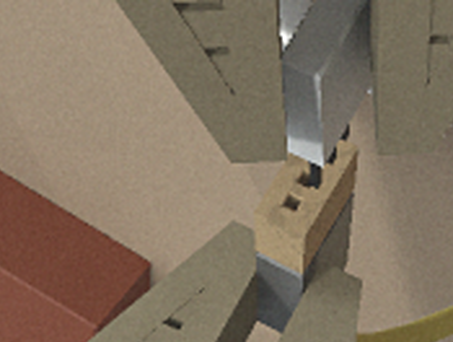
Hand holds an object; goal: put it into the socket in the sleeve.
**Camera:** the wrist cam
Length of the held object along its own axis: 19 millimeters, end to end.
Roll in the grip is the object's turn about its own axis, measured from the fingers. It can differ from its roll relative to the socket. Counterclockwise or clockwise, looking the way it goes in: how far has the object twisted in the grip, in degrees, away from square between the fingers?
clockwise, 31 degrees

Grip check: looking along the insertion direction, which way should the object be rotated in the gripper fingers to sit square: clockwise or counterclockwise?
Counterclockwise

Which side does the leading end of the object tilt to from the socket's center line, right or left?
Right

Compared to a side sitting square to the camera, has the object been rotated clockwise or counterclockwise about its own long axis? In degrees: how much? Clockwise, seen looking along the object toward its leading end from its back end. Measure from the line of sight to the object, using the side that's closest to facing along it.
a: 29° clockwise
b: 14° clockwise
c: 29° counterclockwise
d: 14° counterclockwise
a

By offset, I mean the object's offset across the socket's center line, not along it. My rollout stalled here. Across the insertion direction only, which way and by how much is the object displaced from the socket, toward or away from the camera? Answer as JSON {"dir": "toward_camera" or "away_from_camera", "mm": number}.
{"dir": "toward_camera", "mm": 1}

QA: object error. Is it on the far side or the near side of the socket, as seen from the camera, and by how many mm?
Near side, 1 mm

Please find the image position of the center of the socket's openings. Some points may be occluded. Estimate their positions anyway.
(306, 178)

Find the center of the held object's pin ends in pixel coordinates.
(330, 160)

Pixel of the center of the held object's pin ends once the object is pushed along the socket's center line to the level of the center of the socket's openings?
(328, 187)
